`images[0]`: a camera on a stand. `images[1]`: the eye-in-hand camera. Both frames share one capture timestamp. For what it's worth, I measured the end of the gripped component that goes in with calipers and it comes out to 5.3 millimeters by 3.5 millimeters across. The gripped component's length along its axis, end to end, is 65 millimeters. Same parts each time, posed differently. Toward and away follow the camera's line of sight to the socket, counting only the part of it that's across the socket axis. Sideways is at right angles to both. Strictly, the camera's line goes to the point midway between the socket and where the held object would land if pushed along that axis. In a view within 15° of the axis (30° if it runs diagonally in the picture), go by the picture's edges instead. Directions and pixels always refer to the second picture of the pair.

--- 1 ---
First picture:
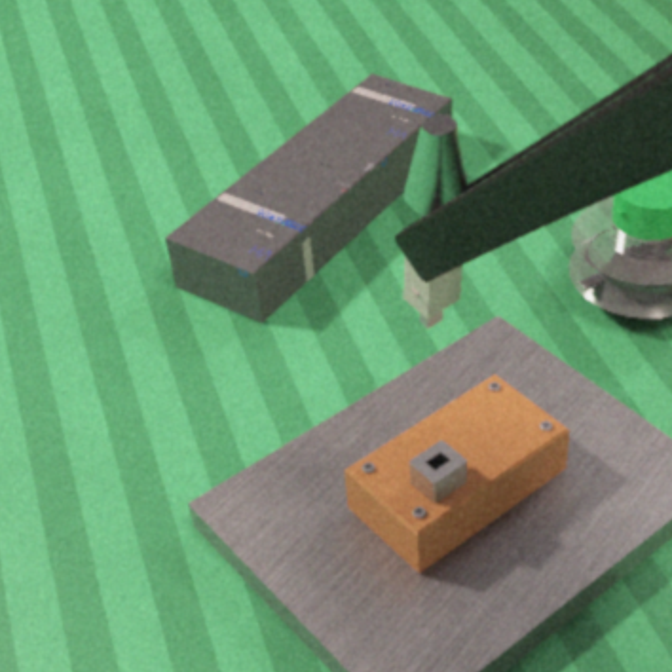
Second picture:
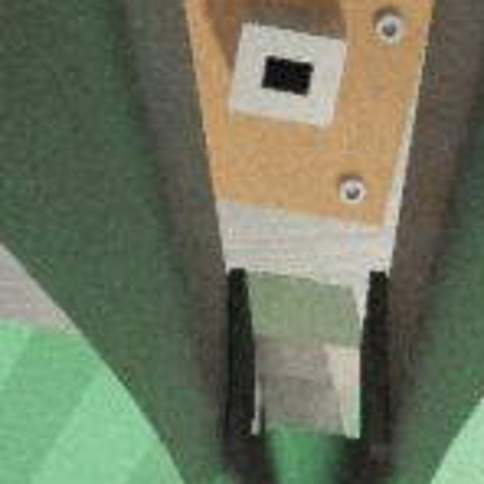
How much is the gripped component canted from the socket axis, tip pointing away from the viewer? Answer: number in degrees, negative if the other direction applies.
+6

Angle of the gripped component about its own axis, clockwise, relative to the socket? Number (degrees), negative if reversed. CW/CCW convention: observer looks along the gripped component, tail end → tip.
0

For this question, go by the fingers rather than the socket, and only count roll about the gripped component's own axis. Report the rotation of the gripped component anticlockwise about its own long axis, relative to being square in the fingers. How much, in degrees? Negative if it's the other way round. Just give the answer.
-11

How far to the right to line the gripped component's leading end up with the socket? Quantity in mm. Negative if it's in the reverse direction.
-0.2
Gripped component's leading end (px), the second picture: (283, 289)
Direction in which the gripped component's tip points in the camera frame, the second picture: [-0.06, -0.46, 0.88]

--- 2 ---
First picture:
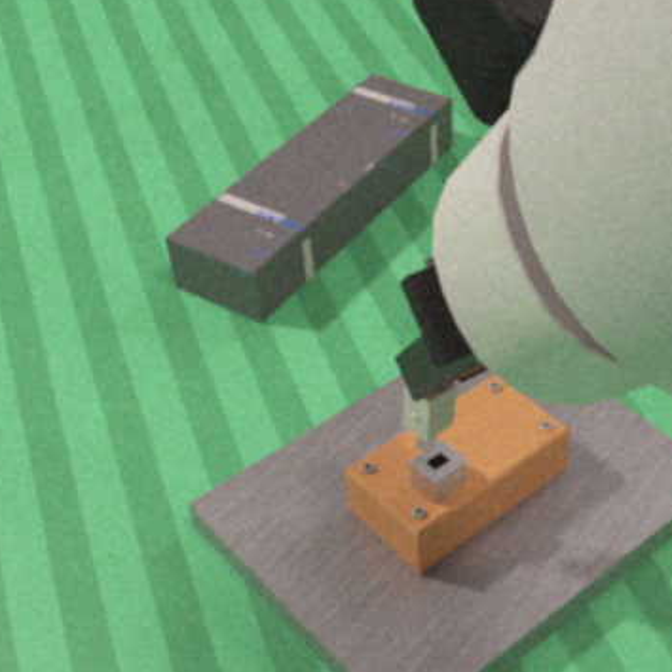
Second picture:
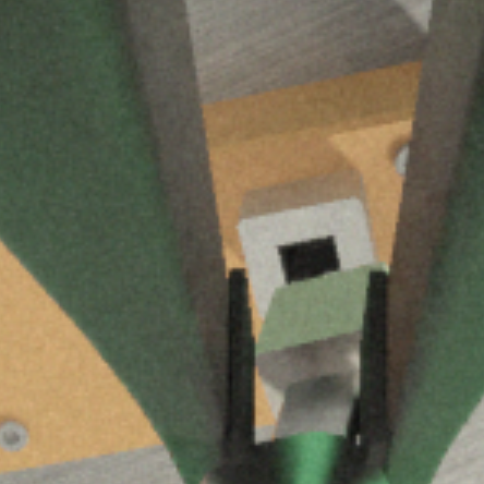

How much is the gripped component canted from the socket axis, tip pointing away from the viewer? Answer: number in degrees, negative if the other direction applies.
-2

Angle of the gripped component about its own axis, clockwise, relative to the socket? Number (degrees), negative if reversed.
-5

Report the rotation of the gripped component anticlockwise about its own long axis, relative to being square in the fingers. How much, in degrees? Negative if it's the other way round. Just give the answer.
+18

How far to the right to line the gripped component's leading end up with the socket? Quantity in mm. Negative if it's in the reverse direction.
-4.7
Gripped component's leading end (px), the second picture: (353, 282)
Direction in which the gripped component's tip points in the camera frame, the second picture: [0.13, -0.49, 0.86]

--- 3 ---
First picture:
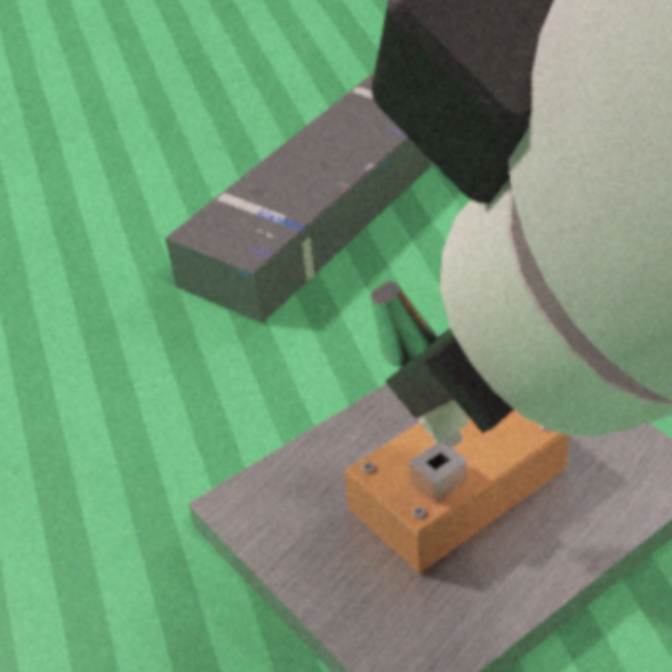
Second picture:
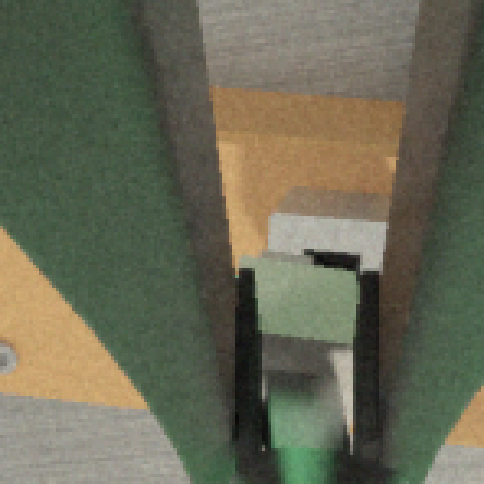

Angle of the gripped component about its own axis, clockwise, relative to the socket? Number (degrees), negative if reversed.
+10

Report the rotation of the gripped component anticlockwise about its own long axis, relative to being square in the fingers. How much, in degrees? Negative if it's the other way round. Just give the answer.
-12

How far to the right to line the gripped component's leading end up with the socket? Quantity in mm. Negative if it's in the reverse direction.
+4.6
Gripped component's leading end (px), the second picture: (282, 267)
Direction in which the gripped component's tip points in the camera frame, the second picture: [-0.07, -0.54, 0.84]
